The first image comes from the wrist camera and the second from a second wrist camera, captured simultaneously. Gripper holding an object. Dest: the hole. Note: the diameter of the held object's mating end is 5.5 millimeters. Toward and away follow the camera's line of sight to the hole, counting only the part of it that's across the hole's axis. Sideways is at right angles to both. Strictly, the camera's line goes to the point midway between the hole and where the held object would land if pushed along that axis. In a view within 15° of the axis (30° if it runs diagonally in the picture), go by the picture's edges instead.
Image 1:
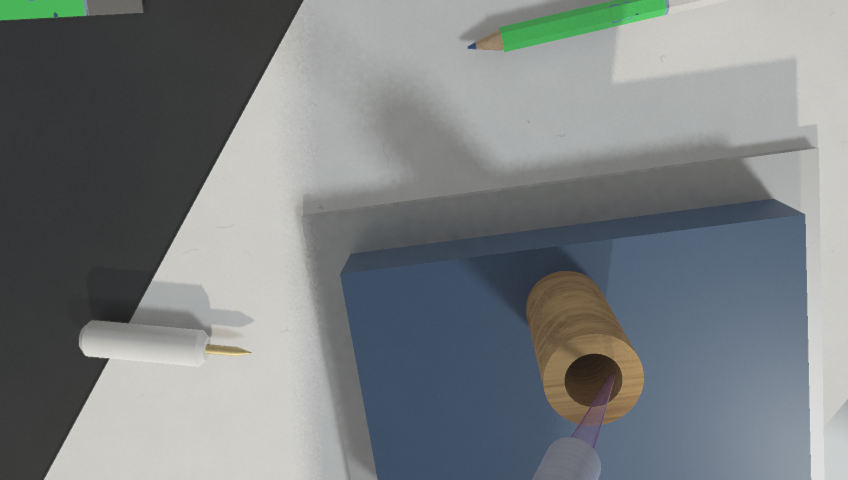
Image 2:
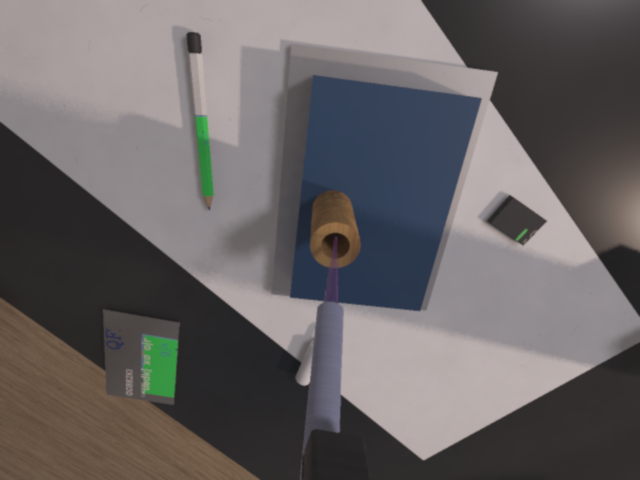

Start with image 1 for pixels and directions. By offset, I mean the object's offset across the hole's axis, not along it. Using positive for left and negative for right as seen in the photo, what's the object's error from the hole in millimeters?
-4.2 mm
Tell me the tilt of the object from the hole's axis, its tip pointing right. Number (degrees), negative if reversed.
19.9
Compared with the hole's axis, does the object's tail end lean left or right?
left
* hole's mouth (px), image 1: (593, 380)
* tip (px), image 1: (612, 376)
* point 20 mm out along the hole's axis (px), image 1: (610, 424)
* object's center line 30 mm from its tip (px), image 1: (582, 443)
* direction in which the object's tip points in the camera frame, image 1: [0.40, -0.25, 0.88]
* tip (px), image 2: (335, 237)
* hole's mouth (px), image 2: (335, 245)
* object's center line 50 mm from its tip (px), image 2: (328, 342)
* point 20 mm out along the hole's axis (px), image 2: (337, 268)
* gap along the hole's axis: 0.3 mm
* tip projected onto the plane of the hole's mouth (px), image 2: (335, 237)
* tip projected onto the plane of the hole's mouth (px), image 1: (612, 376)
